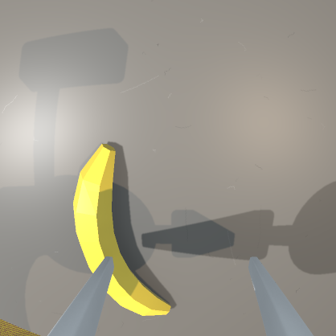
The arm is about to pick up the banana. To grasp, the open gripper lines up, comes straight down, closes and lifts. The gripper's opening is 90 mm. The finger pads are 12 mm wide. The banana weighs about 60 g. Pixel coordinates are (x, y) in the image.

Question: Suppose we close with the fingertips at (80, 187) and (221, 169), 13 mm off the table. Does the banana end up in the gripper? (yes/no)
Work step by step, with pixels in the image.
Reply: Way in: a finger hits the banana at (78, 198).
Answer: no
